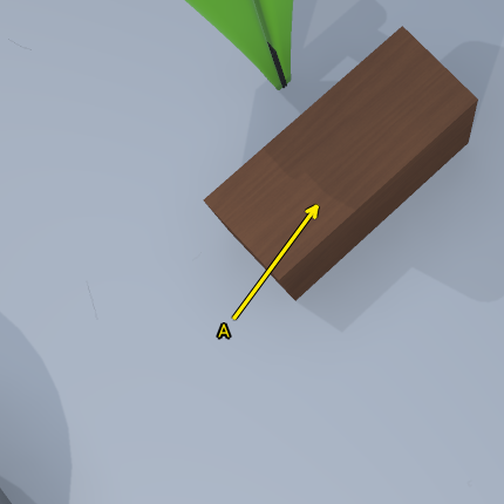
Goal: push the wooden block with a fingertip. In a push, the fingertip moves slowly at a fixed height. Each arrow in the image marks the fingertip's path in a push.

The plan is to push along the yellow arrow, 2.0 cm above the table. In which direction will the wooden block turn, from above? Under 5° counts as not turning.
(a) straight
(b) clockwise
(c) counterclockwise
a
